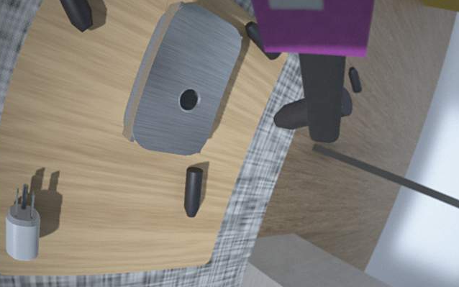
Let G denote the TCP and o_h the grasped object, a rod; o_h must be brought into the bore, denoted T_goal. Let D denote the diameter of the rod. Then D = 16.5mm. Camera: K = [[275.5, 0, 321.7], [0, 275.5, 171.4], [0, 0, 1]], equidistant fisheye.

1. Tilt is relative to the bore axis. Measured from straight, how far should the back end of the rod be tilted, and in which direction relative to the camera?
9°, away from the camera

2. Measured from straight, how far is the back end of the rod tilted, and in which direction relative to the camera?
9°, toward the camera

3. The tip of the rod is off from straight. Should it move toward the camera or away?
toward

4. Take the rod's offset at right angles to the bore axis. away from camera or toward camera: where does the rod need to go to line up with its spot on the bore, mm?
toward camera, 17.9 mm

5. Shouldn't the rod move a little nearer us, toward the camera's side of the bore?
Yes

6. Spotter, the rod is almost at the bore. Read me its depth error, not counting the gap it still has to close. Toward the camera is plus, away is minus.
-17.9 mm

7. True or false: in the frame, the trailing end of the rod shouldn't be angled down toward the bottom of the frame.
False

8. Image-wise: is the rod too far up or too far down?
Too far up

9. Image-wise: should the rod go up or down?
Down

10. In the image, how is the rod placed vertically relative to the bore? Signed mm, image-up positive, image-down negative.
+6.0 mm
